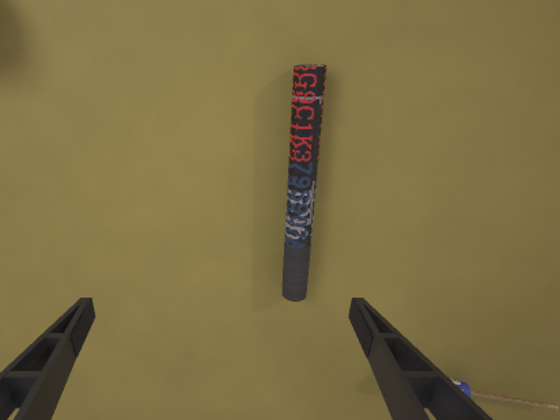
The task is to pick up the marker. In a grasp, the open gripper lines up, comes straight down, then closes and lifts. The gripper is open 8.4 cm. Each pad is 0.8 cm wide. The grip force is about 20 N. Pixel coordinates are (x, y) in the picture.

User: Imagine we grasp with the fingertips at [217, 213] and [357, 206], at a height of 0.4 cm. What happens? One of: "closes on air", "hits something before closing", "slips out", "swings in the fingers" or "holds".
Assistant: holds
